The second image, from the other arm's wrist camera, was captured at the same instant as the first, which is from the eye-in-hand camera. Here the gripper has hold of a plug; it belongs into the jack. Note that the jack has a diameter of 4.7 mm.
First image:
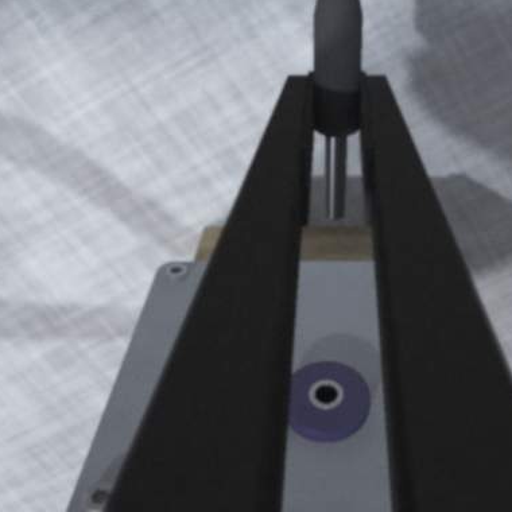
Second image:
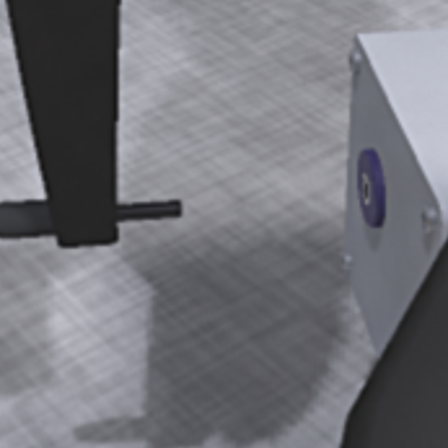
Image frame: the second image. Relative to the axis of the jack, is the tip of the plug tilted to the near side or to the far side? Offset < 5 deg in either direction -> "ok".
ok
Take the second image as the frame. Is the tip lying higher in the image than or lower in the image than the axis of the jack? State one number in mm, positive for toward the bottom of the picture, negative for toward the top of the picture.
+0.6
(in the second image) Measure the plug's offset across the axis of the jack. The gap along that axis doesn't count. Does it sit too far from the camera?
Yes.
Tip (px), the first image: (334, 215)
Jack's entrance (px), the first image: (326, 394)
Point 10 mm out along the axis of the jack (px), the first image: (326, 354)
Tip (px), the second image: (182, 208)
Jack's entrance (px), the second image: (365, 188)
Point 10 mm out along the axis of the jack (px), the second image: (320, 193)
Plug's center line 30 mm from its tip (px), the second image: (42, 218)
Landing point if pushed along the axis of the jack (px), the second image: (363, 191)
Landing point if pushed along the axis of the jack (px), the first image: (334, 386)
